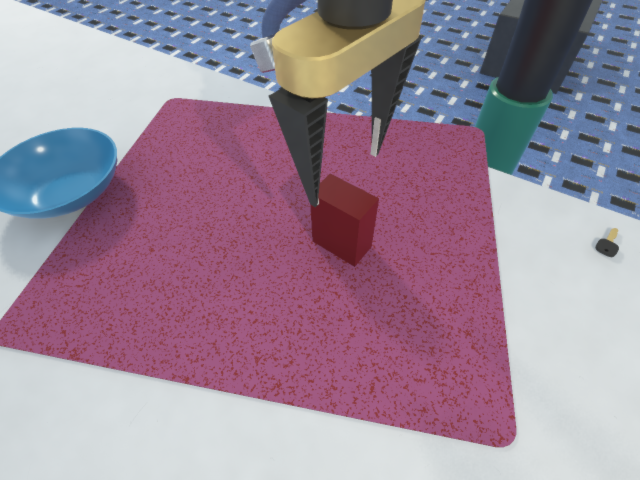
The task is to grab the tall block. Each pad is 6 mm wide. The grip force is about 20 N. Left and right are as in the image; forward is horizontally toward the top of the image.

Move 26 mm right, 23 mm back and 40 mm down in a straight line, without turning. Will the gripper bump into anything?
No
